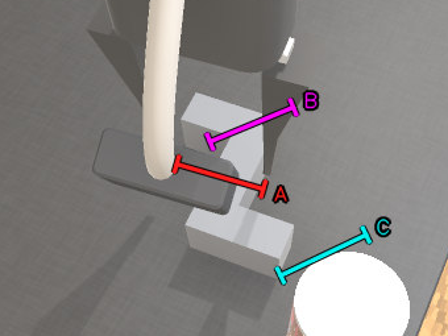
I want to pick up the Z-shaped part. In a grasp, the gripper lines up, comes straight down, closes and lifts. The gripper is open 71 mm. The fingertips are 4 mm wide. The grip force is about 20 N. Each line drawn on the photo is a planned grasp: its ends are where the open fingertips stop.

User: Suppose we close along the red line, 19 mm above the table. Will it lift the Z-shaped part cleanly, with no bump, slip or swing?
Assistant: Yes
